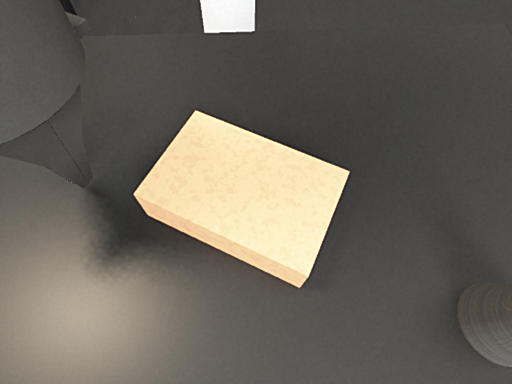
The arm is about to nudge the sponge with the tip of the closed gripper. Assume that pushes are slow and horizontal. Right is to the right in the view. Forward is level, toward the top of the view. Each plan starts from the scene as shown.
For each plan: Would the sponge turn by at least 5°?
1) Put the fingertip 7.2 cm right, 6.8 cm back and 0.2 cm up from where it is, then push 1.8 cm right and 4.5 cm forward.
No
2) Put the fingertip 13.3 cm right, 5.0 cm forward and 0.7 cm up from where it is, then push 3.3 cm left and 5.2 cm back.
No
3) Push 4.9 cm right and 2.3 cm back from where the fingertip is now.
Yes
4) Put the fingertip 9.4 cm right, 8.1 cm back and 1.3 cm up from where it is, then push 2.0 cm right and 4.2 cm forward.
Yes
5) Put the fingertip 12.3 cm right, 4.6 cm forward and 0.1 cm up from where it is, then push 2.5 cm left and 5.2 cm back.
No
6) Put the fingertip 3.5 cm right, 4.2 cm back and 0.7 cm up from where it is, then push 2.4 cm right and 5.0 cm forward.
Yes
